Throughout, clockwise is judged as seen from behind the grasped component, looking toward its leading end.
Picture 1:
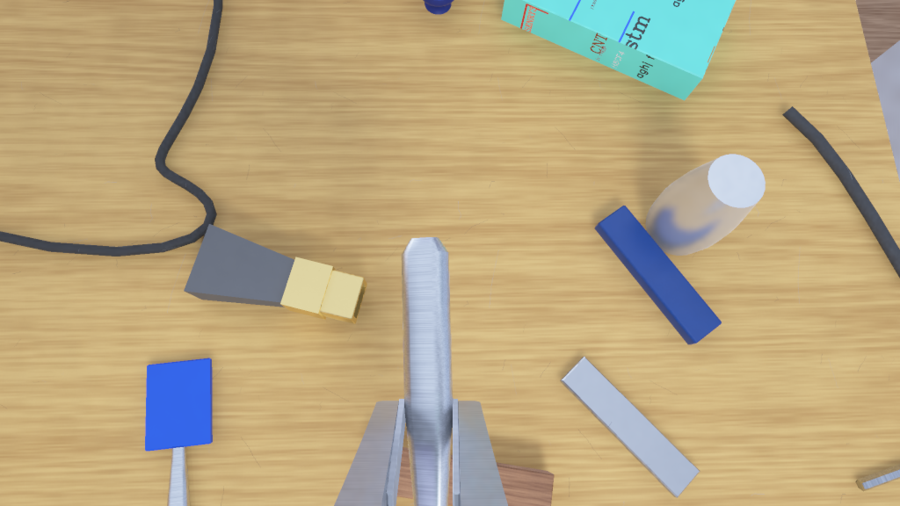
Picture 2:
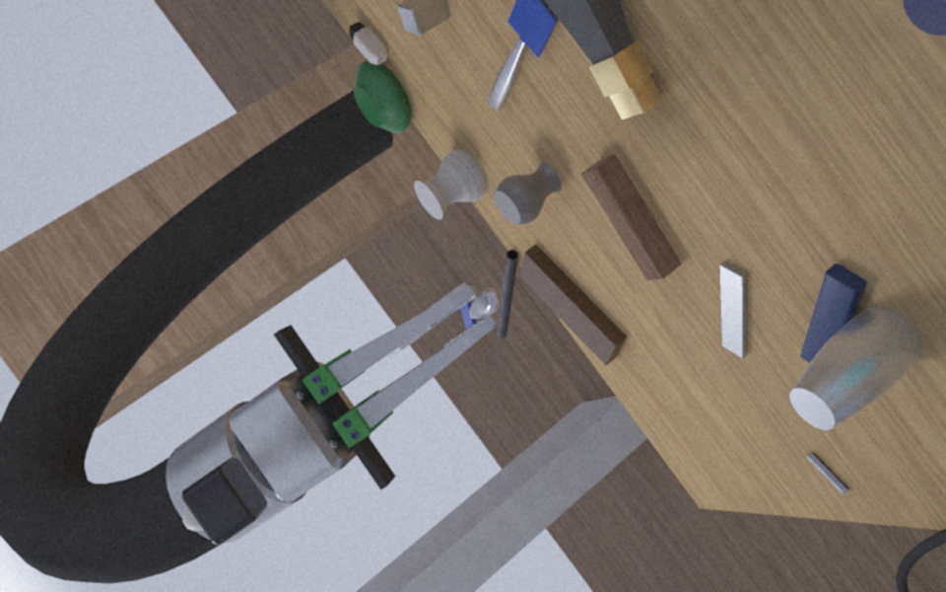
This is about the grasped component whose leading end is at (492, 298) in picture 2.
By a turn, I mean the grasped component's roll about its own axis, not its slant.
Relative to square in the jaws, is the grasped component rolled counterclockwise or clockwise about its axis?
Counterclockwise
